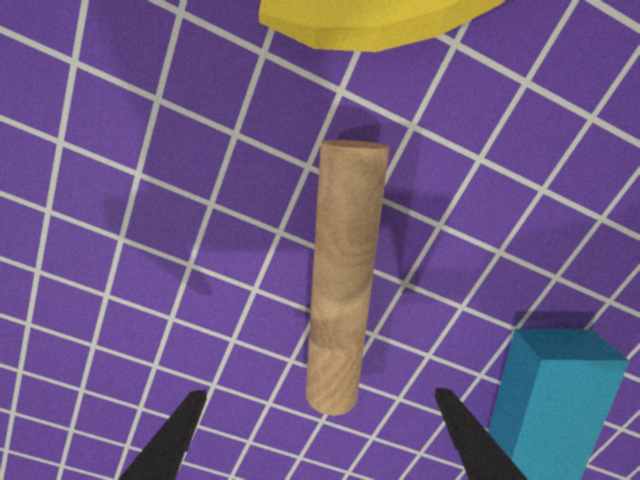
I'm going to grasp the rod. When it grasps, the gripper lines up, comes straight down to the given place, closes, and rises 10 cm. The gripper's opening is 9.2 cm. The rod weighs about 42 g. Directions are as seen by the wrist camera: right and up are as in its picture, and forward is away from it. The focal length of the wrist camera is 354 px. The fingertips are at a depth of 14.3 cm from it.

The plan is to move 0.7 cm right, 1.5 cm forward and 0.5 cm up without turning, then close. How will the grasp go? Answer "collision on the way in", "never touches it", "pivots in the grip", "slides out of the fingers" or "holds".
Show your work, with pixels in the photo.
Open fingertips: (233, 369) and (440, 367)
Their height above the table: 3.0 cm
Way in: clear.
Between the pads: nothing. They close 0.3 cm short of it.
Answer: never touches it

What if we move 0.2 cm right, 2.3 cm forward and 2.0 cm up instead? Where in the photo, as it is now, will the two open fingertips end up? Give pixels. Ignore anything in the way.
(226, 330) and (423, 328)
